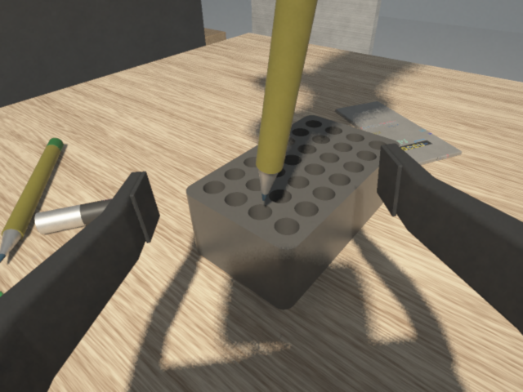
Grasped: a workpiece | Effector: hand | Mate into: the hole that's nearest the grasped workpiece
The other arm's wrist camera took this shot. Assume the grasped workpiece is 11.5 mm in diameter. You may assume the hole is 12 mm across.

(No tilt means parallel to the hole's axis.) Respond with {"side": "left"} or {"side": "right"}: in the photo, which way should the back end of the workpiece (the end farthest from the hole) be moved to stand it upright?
{"side": "left"}
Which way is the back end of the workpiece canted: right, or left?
It's canted right.
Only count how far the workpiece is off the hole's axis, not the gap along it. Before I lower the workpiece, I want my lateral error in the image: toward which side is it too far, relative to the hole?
The right.
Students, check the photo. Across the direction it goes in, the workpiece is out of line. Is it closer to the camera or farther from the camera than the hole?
Closer
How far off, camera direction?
2.7 mm too close to the camera.
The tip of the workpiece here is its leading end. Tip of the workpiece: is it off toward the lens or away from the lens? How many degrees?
Away from the lens, 12°
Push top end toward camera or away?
away
